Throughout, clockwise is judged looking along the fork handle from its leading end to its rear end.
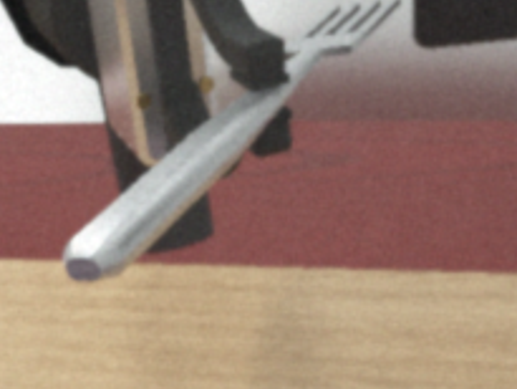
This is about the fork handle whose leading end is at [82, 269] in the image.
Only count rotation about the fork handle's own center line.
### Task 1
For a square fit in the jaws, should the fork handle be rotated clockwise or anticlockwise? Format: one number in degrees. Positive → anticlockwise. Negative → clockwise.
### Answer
-2.8
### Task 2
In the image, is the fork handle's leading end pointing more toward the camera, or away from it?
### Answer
Toward
